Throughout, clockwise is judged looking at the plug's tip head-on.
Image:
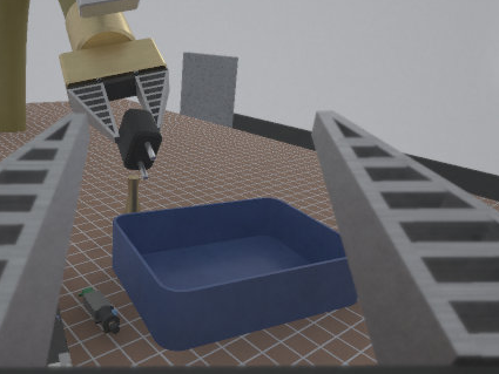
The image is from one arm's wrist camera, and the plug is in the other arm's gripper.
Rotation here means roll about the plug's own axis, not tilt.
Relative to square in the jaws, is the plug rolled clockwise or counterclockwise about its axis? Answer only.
Clockwise
